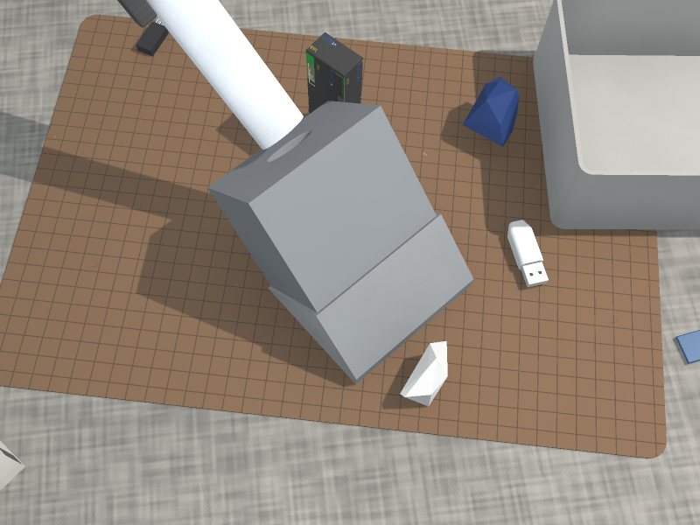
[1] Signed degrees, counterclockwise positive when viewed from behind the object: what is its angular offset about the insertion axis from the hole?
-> -11
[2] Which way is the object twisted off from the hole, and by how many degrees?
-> Clockwise, 11°
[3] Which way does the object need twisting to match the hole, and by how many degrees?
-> Counterclockwise, 11°
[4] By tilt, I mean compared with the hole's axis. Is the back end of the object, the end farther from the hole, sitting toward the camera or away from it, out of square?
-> Toward the camera
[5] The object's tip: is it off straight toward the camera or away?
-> Away, by 7°.
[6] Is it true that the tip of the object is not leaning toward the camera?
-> Yes
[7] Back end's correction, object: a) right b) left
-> a
